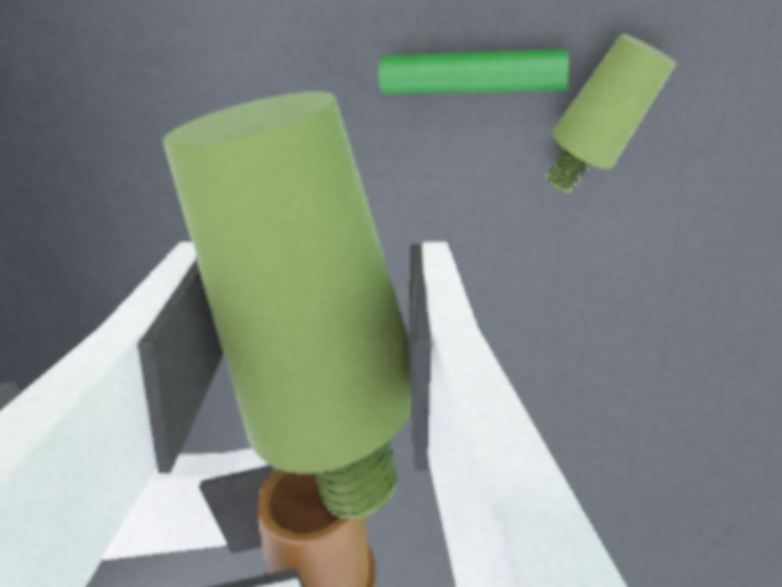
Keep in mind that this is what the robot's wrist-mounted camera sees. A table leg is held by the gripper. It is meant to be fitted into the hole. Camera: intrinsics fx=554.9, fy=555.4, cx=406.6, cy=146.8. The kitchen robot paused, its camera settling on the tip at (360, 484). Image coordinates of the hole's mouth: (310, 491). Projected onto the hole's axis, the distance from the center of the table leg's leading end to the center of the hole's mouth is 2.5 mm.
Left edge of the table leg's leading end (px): (326, 496)
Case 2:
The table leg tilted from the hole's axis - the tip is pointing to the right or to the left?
Right
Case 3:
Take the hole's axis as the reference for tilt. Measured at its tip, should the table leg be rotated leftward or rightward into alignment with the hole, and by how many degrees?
Leftward, 9°
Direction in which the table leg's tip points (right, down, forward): [0.20, 0.93, 0.30]
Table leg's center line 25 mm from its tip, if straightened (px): (353, 383)
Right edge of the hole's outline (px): (351, 483)
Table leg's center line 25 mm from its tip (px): (331, 386)
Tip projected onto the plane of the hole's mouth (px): (361, 493)
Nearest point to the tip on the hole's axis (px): (309, 482)
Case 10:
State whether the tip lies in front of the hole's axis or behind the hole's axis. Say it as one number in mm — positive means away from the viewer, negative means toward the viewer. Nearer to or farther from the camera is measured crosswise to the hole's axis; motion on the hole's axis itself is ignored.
-2.9
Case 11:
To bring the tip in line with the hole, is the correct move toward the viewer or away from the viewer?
Away
